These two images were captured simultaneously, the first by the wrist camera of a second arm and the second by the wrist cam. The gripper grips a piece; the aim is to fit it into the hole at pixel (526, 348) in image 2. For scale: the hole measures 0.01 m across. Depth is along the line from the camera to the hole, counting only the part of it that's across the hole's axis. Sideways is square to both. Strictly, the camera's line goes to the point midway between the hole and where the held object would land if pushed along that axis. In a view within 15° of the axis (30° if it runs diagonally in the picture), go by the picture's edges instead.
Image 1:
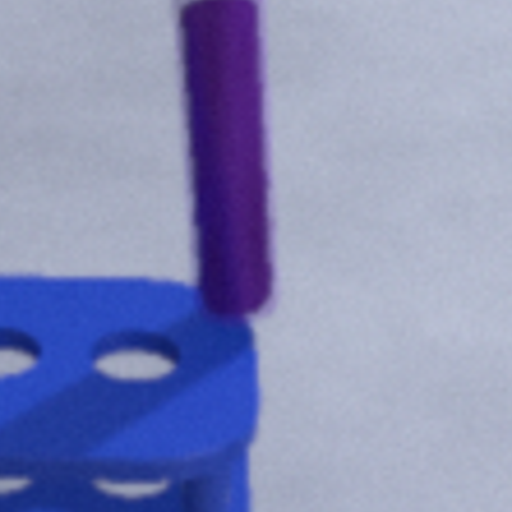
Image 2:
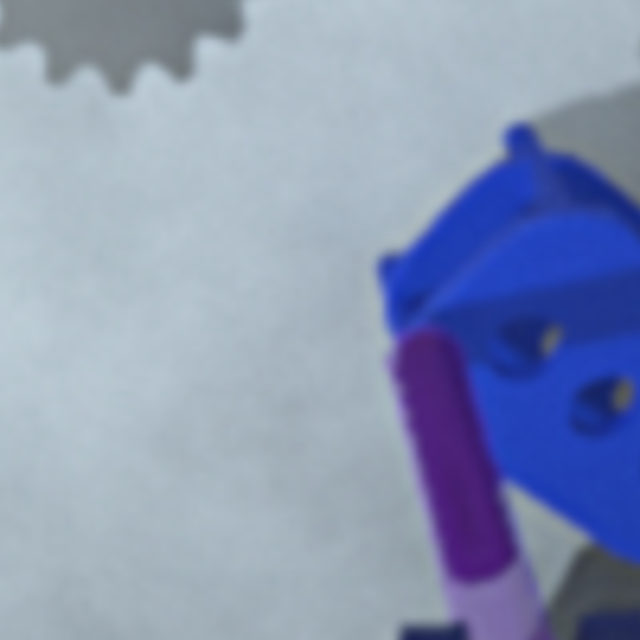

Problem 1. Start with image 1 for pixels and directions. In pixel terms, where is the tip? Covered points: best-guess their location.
(236, 306)
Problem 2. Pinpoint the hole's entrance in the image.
(134, 354)
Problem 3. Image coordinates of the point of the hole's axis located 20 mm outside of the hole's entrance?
(140, 194)
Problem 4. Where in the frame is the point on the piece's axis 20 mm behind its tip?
(226, 144)
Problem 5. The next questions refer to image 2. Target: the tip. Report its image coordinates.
(422, 351)
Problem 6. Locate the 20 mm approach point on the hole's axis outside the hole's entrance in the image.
(561, 441)
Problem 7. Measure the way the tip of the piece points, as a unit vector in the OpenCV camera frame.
[-0.05, -0.42, 0.90]
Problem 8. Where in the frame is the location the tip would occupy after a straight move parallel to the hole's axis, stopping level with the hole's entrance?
(421, 344)
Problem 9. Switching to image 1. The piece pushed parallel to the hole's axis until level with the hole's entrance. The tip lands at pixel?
(236, 318)
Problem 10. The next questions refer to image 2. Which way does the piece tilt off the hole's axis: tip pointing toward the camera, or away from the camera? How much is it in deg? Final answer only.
6.8° toward
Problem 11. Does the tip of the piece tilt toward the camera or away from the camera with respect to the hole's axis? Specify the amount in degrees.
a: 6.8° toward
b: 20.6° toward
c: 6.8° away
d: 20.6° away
a
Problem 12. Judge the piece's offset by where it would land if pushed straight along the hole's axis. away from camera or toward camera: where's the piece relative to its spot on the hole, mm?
toward camera, 6 mm
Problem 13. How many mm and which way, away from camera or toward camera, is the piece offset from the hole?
6 mm toward the camera.
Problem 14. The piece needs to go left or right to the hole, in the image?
Right
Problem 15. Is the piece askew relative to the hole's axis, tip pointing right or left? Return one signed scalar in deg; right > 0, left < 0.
-0.5
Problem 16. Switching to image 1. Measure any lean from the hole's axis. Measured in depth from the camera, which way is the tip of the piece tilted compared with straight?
Toward the camera
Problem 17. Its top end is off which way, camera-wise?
Away from the camera.
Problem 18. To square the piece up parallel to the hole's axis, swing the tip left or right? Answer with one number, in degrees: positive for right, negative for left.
-6.2
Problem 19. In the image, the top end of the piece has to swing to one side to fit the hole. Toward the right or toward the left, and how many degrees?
Toward the right, 6.2°
